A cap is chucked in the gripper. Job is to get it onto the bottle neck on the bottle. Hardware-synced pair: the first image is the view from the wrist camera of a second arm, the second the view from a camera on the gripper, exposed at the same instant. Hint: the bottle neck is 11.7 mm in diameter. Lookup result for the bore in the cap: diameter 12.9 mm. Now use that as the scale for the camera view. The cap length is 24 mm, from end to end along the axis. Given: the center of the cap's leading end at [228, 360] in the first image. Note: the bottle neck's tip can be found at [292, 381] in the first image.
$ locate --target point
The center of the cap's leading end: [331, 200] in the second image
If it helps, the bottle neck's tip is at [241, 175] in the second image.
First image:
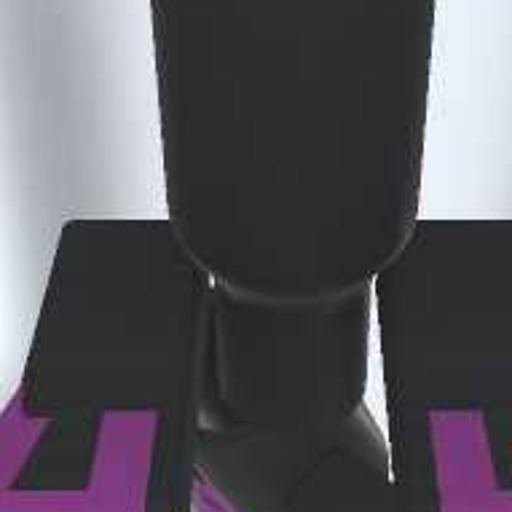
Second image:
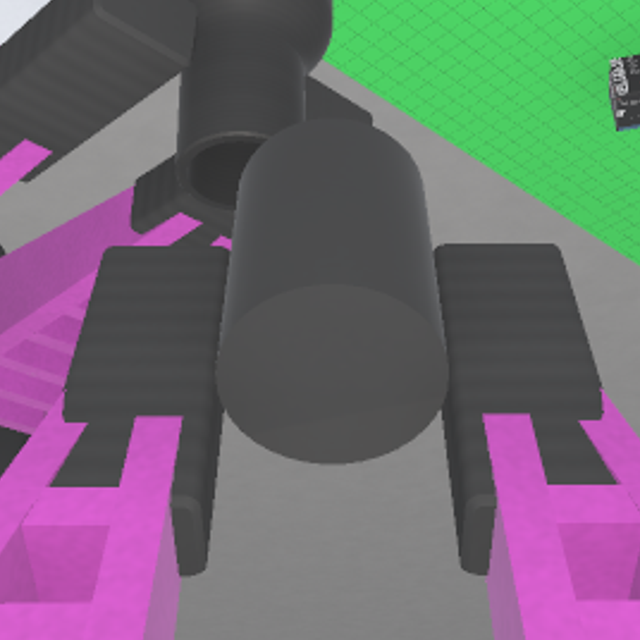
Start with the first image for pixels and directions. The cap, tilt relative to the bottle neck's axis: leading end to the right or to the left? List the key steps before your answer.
Leading end at [228, 360]
20 mm back along its center line: [297, 453]
If it were straight, that would be at [235, 509]
The difference has a component of 63.2 px to the right
At about 10.35 px/mm, that's 63.2 / 10.35 = 6.1 mm
Its back end leans asin(6.1 / 20) = 18° that way, so its leading end points to the left
=> Left
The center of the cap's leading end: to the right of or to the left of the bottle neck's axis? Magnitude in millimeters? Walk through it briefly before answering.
Leading end at [228, 360], bottle neck at [292, 381]
Gap along the axis ≈ 3.3 mm
Pushed straight on, it lands at [227, 331]
Its miss has a component of 64.3 px to the left
Scale that way ≈ 12.28 px/mm
Offset = 64.3 / 12.28 = 5.2 mm
=> Left, 5.2 mm
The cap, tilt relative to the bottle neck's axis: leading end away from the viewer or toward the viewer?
Toward
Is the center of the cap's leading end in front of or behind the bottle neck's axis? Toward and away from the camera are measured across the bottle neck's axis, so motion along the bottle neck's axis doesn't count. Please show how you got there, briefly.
The first image: leading end at [228, 360], bottle neck at [292, 381]
The second image: leading end at [331, 200], bottle neck at [241, 175]
Let g be the gap along the axis, d the offset away from the first image's camera, and s the offset to the right in the first image
s ≈ -5.2 mm
In the first image it looks -1.8 mm out along the axis: 0.7 g - 0.72 d - 0.03 s = -1.8
In the second image it looks 7.9 mm across the axis (right is positive): 0.66 d - 0.75 s = 7.9
Solving: g = 3.4 mm, d = 6.1 mm
=> Behind
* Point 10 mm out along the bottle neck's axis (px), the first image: [292, 463]
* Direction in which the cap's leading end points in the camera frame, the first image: [-0.30, -0.51, -0.81]
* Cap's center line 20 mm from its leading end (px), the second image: [332, 341]
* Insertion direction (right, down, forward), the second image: [-0.03, -0.87, 0.50]
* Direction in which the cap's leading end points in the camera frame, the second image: [0.00, -0.59, 0.81]
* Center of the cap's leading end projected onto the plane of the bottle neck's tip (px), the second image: [330, 170]
